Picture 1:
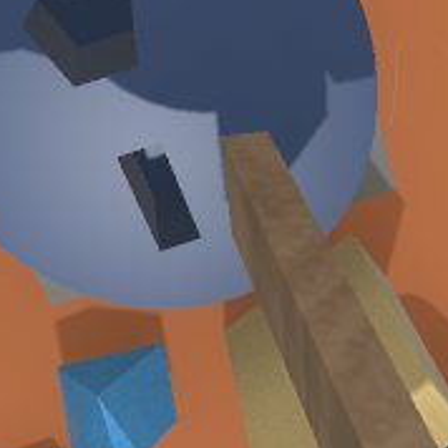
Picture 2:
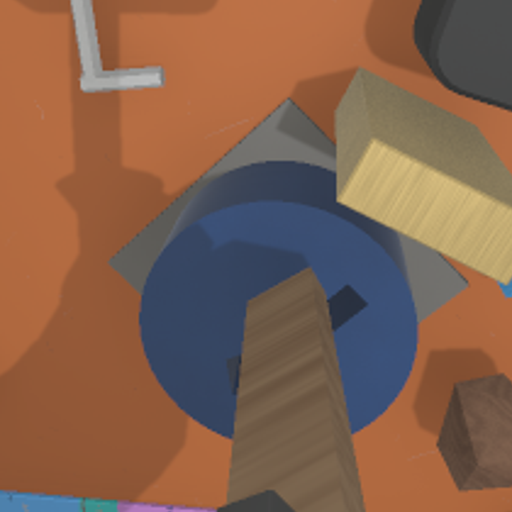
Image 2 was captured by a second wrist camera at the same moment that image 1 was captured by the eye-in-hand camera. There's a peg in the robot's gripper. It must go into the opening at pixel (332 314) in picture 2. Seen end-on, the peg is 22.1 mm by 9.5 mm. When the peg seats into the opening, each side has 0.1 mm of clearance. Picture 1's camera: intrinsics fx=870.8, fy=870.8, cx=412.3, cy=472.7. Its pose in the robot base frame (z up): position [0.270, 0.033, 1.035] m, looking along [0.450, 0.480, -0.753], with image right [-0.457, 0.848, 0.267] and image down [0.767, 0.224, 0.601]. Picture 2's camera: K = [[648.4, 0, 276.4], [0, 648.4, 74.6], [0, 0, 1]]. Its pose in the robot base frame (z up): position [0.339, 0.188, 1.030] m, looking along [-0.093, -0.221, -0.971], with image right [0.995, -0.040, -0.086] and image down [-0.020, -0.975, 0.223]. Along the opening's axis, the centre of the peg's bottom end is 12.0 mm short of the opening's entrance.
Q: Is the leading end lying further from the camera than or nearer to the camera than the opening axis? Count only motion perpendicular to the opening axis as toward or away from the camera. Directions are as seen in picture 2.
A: nearer

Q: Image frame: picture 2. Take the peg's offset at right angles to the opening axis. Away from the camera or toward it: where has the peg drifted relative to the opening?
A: Toward it

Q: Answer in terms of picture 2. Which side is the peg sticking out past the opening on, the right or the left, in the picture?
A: left

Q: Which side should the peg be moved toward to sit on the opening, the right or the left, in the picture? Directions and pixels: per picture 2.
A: right

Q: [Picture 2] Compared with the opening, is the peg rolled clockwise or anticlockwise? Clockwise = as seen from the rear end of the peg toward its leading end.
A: clockwise

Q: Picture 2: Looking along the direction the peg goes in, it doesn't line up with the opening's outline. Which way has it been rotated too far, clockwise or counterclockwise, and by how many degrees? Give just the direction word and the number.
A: clockwise 14

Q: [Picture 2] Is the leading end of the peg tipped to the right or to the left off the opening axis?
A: left

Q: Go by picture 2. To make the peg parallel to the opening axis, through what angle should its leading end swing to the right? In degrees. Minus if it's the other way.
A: 5

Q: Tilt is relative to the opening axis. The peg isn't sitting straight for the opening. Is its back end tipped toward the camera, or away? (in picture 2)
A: Toward

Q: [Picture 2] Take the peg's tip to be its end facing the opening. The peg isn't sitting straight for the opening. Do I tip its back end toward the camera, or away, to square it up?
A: Away
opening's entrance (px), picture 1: (160, 199)
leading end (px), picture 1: (249, 184)
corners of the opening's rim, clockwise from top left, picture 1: (116, 157), (161, 142), (201, 237), (160, 252)
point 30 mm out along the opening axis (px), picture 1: (168, 255)
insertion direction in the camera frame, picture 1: [-0.27, -0.60, 0.75]
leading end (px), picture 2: (286, 297)
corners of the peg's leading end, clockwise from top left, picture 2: (247, 301), (310, 266), (325, 292), (263, 327)
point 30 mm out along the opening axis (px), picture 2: (332, 376)
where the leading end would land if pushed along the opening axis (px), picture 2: (289, 276)
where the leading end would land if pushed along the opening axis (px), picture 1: (242, 165)
